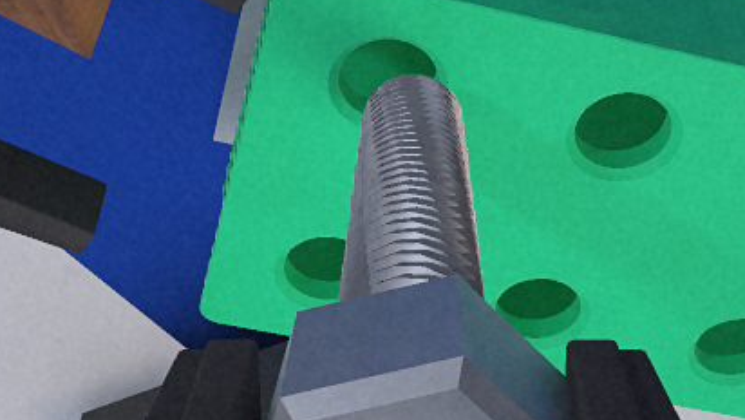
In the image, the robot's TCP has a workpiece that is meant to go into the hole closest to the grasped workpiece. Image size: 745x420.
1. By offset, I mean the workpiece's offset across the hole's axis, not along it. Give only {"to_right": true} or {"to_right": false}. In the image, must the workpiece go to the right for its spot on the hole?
{"to_right": false}
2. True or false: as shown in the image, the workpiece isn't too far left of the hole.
True
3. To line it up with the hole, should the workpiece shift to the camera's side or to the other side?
the camera's side
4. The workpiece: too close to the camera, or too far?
Too far
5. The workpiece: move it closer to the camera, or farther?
Closer
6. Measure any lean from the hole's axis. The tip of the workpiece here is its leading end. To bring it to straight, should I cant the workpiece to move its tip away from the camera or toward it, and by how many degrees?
Tip toward the camera, 19°
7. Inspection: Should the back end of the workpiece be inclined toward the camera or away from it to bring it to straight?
The back end should be inclined 19° away from the camera.
